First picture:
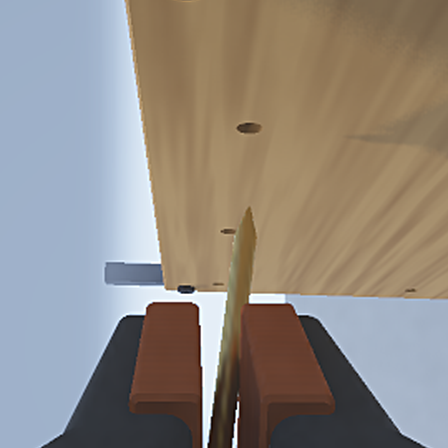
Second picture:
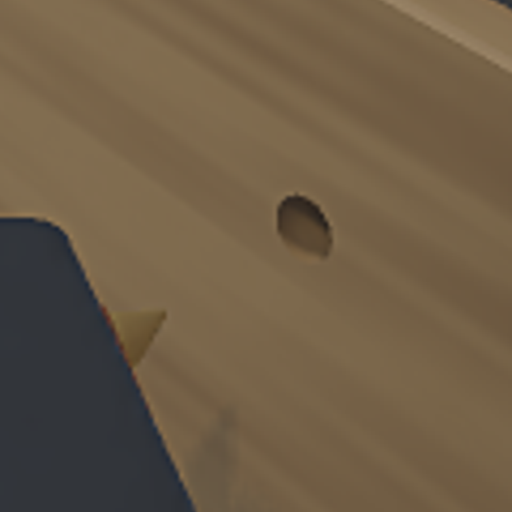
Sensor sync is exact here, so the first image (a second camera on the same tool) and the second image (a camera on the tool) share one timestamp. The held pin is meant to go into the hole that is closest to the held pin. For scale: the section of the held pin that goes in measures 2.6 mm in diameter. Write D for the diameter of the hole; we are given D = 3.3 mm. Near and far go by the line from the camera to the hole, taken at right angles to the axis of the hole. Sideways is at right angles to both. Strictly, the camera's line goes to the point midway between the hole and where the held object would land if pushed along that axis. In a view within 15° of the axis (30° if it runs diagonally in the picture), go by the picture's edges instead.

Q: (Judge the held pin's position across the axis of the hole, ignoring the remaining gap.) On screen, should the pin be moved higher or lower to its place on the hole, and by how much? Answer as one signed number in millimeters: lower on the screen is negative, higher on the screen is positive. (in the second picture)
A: +1.4 mm

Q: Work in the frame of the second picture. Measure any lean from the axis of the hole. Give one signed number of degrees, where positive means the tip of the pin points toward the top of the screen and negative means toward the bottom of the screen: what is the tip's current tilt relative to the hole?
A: 7

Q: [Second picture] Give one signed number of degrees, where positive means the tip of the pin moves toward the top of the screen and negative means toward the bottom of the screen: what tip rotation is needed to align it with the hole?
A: -7

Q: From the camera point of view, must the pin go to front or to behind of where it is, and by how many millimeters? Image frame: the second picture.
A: To behind, 1.3 mm

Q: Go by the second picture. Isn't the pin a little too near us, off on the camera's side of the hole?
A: Yes

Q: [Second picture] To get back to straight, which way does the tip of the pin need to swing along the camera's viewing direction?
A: Toward the camera

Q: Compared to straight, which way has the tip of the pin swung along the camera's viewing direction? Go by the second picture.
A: Away from the camera

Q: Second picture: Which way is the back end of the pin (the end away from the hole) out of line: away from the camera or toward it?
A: Toward it
